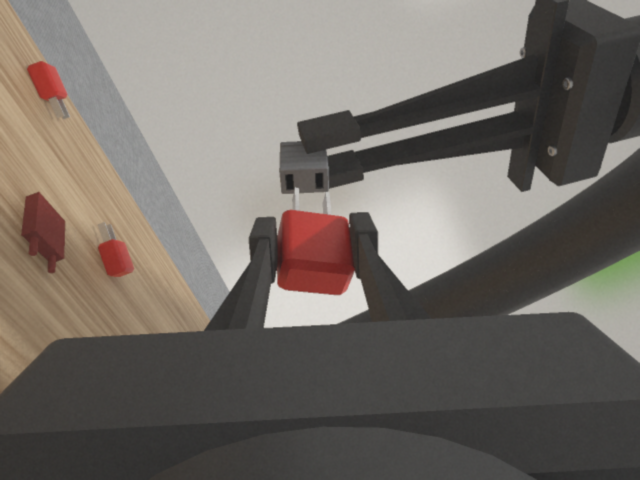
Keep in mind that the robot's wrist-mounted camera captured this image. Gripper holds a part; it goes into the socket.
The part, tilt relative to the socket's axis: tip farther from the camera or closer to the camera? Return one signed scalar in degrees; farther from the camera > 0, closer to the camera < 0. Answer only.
-4

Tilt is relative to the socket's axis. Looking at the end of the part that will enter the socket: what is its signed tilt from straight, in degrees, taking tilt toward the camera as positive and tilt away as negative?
4°

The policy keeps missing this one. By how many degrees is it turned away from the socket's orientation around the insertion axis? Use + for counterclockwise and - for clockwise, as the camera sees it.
-14°

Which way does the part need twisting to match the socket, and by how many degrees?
Counterclockwise, 14°

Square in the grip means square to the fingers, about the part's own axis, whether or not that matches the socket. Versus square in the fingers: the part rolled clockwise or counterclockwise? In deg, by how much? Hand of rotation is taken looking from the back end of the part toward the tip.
14 deg clockwise

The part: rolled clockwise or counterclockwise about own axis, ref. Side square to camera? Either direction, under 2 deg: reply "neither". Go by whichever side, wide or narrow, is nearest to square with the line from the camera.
clockwise

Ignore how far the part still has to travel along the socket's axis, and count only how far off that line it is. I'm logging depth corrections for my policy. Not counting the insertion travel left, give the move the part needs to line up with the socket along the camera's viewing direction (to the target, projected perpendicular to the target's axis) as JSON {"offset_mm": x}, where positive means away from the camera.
{"offset_mm": 1}

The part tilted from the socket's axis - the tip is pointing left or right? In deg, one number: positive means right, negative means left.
0
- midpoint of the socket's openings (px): (304, 181)
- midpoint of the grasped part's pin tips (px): (310, 195)
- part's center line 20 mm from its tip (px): (312, 229)
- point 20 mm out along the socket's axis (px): (305, 210)
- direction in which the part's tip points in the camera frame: [-0.05, -0.71, 0.70]
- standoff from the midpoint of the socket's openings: 12 mm
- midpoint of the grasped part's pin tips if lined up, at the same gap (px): (305, 198)
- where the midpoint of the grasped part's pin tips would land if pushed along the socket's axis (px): (309, 178)
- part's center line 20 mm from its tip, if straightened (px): (312, 227)
